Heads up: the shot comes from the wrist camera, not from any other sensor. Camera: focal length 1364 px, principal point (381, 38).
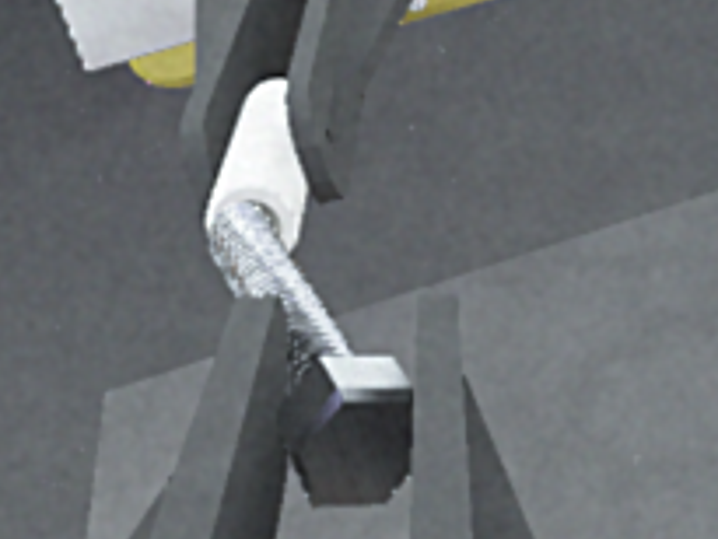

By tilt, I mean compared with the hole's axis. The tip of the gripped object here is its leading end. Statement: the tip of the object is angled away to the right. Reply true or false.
false

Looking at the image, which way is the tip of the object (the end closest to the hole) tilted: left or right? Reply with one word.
left

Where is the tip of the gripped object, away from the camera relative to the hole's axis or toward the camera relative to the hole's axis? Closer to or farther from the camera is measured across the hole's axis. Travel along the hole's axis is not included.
toward

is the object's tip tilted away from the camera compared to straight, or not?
yes

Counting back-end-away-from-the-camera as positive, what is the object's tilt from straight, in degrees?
-7.1 degrees

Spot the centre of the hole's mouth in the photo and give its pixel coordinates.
(252, 226)

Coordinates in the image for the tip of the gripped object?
(237, 231)

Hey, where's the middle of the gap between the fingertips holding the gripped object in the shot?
(355, 351)

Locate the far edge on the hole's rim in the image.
(245, 252)

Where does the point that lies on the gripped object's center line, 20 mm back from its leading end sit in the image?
(282, 309)

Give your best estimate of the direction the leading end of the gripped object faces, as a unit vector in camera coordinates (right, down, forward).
[-0.34, -0.30, 0.89]

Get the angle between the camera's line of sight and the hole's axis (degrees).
28.2

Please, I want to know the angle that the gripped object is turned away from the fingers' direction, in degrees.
22.3

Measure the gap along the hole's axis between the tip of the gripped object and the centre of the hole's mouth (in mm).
20.9

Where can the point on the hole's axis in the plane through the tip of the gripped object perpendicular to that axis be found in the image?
(231, 305)

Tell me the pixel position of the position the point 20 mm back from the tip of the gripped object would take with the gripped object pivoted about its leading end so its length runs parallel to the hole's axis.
(213, 318)

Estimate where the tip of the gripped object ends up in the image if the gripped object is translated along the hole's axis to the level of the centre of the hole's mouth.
(258, 159)

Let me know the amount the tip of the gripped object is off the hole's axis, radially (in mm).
10.3
